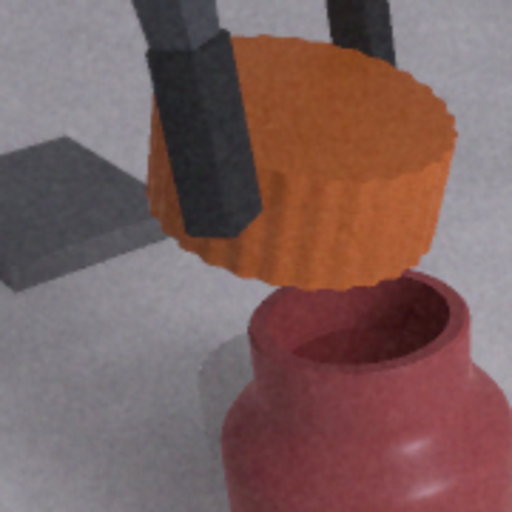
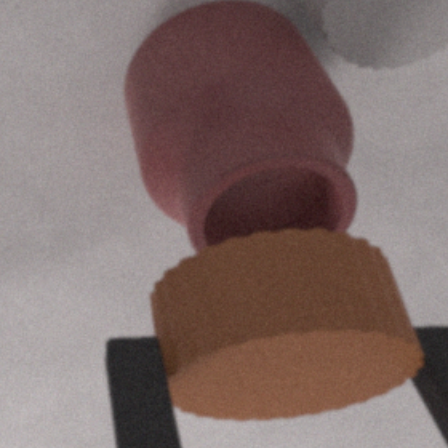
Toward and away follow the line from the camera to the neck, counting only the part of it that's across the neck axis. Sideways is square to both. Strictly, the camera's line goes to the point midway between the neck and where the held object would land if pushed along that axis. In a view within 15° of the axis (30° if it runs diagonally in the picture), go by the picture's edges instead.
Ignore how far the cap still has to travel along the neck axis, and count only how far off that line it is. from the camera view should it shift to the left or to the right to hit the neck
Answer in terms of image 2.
to the right

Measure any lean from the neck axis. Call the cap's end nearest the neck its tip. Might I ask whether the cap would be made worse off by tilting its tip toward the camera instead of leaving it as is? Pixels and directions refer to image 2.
Yes

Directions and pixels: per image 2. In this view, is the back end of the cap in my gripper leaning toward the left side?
Yes

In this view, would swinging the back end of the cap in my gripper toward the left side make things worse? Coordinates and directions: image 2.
Yes

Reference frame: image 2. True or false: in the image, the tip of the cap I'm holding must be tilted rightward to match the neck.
False

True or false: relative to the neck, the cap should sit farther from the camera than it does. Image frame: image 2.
True

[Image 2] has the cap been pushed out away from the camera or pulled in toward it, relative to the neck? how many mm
pulled in toward the camera, 9.4 mm
